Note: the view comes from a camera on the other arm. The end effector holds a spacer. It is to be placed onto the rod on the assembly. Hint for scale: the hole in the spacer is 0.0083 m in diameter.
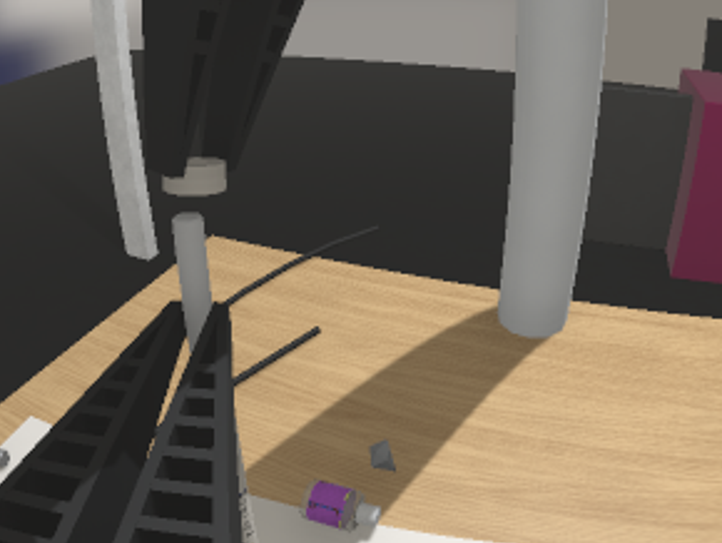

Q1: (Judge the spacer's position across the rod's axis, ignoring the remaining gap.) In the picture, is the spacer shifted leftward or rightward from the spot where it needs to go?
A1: It's shifted rightward.
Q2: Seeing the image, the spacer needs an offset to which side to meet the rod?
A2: The left
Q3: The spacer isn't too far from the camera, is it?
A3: No, it isn't.
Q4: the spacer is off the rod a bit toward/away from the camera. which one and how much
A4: toward, 9.4 mm
